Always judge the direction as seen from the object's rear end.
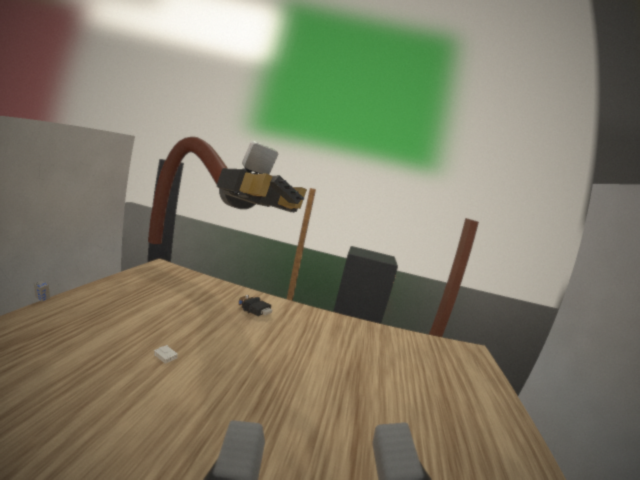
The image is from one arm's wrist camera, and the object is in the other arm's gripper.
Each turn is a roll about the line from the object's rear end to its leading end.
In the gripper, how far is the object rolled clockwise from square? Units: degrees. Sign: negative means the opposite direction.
-21.1
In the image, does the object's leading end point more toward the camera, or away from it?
toward
